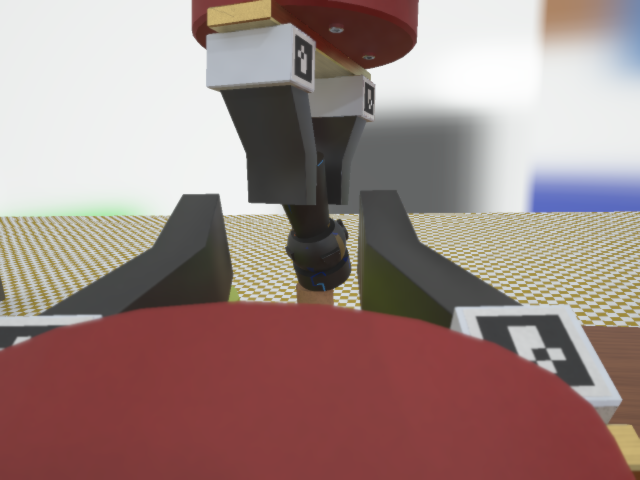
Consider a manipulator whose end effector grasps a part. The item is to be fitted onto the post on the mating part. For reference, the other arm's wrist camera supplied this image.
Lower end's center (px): (324, 272)
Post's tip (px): (314, 284)
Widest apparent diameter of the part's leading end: 55 px
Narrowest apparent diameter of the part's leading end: 37 px
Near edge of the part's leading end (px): (327, 291)
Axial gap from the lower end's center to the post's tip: 5.2 mm
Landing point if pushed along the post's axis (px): (324, 282)
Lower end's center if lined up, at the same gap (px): (313, 273)
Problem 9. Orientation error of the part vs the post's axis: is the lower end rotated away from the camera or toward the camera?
Away
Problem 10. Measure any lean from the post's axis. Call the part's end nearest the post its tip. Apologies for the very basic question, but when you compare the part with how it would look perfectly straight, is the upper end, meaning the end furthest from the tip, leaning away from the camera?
No
